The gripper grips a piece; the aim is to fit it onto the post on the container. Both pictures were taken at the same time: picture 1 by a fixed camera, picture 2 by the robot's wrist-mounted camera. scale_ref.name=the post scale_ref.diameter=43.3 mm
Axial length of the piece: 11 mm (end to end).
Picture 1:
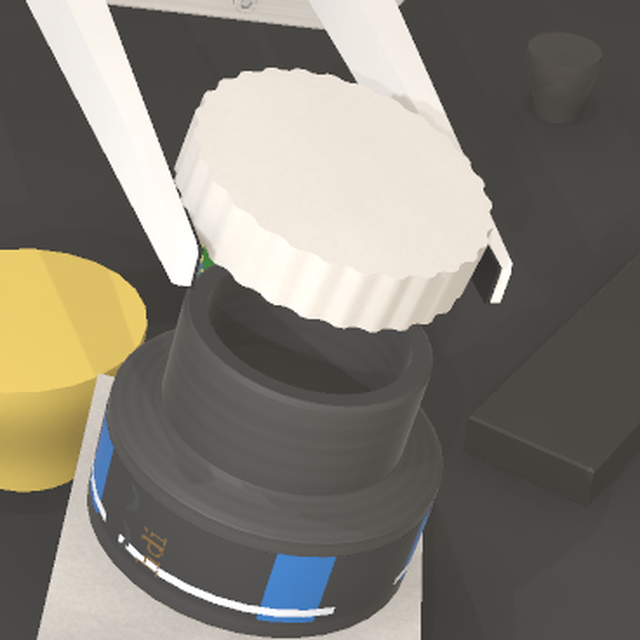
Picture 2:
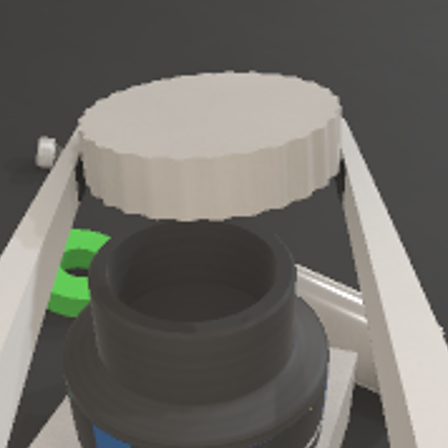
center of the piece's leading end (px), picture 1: x=323, y=222
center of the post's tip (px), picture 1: x=311, y=326
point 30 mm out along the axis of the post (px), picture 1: x=357, y=178
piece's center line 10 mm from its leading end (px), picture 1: x=345, y=174
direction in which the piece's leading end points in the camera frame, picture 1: [-0.39, 0.65, 0.65]
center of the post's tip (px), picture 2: x=191, y=266
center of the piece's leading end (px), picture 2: x=212, y=162
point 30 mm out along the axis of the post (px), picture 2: x=186, y=136
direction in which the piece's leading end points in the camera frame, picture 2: [0.07, 0.96, 0.29]
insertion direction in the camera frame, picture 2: [0.00, 0.92, 0.39]
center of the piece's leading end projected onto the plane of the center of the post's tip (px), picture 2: x=214, y=258
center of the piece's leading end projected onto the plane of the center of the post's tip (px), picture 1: x=289, y=335
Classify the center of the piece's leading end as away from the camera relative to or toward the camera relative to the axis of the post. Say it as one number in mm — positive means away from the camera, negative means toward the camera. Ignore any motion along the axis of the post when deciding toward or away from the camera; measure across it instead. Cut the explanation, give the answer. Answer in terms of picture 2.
2.4
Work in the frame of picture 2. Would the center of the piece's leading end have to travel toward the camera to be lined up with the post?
yes
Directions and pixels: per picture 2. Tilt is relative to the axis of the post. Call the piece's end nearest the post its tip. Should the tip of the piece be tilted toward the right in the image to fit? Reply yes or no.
no
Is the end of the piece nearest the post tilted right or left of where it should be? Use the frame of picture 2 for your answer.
right
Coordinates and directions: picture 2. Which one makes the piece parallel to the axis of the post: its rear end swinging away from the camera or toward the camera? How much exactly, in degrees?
toward, 6.2 deg
